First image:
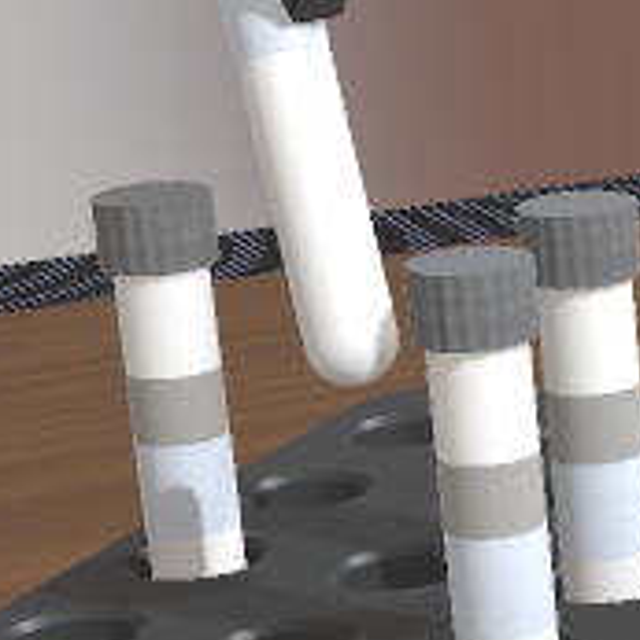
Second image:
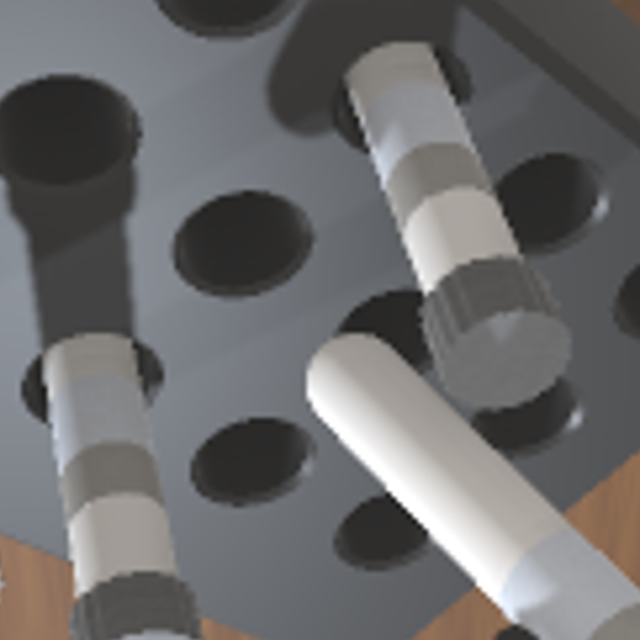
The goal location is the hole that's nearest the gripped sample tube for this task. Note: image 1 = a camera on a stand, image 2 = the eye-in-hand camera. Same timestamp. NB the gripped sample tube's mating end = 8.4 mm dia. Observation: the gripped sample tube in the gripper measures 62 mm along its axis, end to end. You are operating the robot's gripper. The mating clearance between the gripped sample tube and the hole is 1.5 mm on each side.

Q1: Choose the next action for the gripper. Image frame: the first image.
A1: Swing the gripped sample tube's tail end 7° right and 20° toward the camera, pivoting on its tip. Shift the gripped sample tube 1.6 mm right and 4.3 mm toward the camera. Then push it straight in.
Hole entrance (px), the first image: [400, 567]
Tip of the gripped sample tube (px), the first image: [361, 384]
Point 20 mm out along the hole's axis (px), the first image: [377, 358]
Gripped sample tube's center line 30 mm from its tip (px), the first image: [285, 67]
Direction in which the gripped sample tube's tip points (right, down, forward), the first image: [0.24, 0.97, -0.02]
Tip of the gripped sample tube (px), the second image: [329, 355]
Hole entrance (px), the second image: [243, 245]
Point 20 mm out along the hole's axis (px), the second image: [284, 394]
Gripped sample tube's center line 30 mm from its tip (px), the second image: [538, 568]
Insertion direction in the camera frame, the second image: [-0.34, -0.64, 0.69]
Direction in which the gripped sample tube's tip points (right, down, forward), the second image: [-0.65, -0.53, 0.55]
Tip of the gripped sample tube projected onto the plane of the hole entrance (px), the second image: [292, 235]
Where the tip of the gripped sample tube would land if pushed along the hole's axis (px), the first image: [380, 555]
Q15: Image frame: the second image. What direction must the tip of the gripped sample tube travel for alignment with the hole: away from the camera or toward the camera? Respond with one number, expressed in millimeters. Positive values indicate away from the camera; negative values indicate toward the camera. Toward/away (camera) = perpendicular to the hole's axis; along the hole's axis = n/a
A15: -0.4
